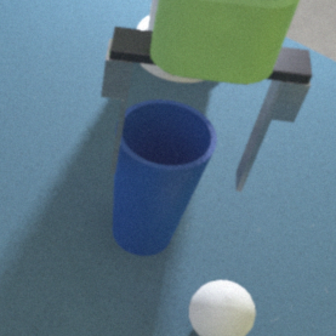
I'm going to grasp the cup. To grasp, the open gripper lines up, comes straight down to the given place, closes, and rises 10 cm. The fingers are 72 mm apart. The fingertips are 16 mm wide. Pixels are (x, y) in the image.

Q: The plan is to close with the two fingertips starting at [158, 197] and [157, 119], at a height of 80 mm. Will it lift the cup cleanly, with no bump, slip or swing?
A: Yes.
